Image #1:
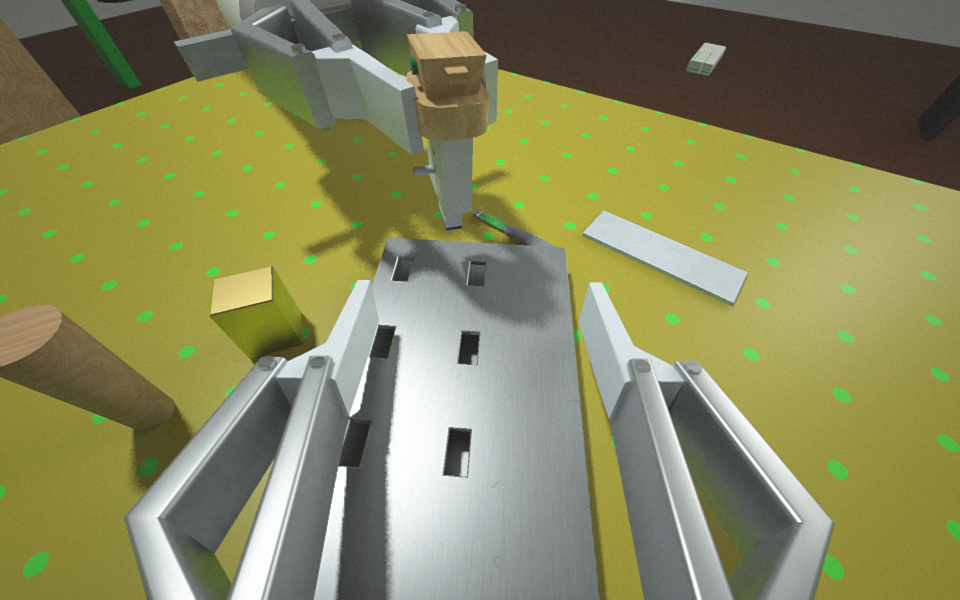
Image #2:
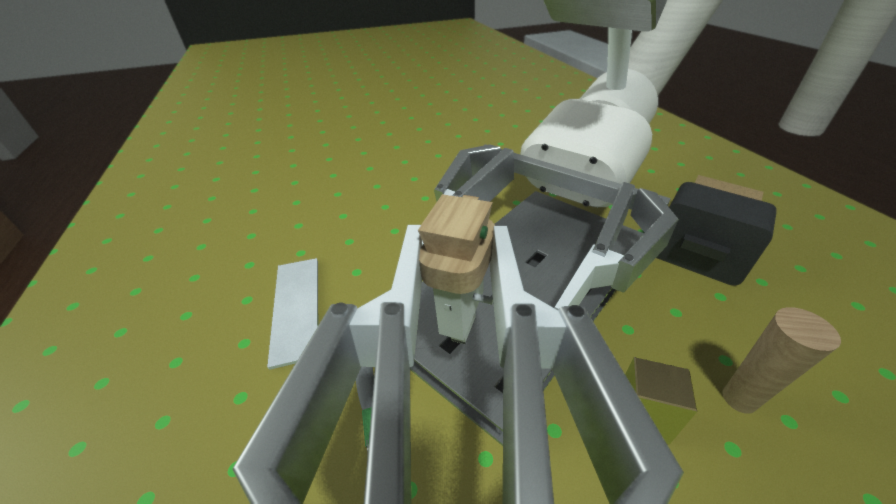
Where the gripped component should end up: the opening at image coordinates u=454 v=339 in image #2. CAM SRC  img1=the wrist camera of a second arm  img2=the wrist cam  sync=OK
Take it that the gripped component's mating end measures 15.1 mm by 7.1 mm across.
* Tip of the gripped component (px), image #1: [450, 220]
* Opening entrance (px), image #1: [476, 273]
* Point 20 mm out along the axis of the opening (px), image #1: [477, 243]
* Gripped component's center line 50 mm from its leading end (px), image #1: [446, 104]
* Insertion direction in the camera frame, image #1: [-0.01, 0.62, 0.79]
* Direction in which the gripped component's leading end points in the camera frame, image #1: [-0.03, 0.64, 0.77]
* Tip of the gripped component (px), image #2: [463, 330]
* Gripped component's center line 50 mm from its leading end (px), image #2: [458, 252]
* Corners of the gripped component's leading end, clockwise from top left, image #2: [461, 317], [474, 320], [465, 344], [451, 340]
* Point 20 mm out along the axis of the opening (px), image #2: [453, 316]
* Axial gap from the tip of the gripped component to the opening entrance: 26.4 mm
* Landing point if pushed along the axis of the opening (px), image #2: [463, 361]
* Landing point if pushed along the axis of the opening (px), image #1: [453, 261]

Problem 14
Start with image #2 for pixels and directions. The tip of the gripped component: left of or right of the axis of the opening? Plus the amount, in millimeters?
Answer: Right, 4.9 mm

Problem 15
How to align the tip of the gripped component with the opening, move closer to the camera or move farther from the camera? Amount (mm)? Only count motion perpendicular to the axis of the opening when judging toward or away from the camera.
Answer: Farther, 13.6 mm

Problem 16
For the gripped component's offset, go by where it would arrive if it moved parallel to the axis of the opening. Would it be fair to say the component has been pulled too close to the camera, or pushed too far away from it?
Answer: pulled

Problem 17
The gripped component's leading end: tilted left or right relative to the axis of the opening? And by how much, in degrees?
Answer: Right, 2°

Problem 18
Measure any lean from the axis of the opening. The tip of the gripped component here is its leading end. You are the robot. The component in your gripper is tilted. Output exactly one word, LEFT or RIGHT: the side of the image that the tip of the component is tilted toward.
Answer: RIGHT

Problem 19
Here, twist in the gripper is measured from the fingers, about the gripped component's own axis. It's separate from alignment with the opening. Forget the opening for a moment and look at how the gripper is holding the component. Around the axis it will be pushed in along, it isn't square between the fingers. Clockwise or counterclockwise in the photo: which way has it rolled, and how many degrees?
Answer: clockwise, 20 degrees

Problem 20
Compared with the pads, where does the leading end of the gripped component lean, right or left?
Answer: Right

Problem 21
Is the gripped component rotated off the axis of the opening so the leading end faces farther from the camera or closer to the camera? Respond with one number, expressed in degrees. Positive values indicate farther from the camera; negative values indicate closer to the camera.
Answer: 0

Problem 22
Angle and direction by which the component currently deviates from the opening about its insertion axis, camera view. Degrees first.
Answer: 20° counterclockwise

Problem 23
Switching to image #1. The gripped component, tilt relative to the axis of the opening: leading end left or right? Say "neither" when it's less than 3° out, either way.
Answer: neither

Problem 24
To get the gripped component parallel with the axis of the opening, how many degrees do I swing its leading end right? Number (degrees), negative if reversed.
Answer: 1
